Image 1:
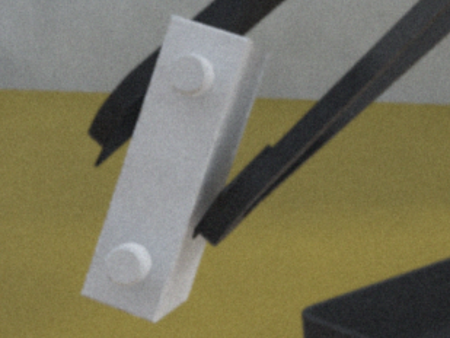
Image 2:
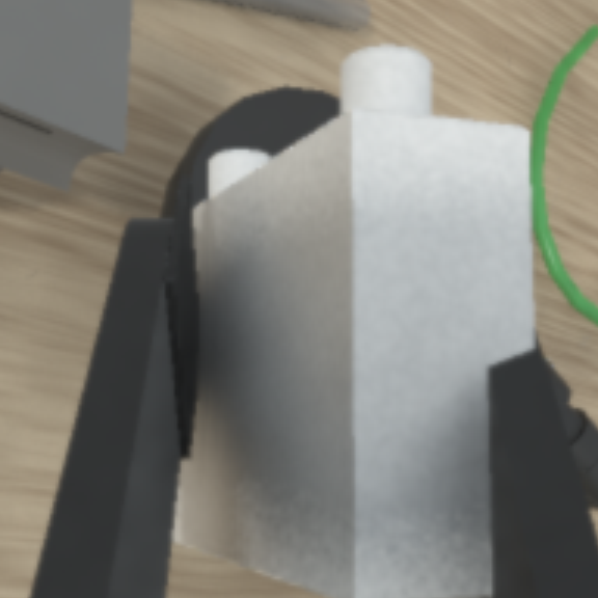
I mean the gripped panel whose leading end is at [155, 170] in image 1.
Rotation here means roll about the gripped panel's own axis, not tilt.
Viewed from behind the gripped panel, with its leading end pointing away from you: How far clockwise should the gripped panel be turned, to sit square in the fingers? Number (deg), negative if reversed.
-22
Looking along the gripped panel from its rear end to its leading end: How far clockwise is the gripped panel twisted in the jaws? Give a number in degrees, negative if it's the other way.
22
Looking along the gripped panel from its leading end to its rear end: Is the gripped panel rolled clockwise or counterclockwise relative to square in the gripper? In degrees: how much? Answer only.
counterclockwise, 22 degrees
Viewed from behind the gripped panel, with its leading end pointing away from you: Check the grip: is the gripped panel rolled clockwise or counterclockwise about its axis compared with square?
clockwise
